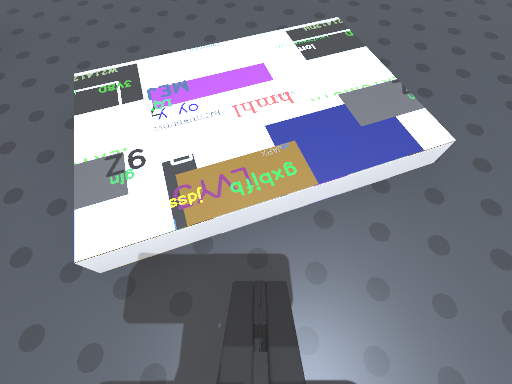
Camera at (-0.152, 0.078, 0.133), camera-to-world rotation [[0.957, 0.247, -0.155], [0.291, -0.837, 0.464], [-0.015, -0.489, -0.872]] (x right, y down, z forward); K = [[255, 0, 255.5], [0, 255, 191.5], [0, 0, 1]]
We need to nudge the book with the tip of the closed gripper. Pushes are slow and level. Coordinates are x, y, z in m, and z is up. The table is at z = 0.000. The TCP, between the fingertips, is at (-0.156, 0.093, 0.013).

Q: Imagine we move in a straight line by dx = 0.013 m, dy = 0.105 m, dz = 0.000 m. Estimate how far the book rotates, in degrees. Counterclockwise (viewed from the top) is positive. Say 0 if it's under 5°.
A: 23

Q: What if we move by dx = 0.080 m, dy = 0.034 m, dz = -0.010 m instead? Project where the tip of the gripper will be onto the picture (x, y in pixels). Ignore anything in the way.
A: (434, 275)
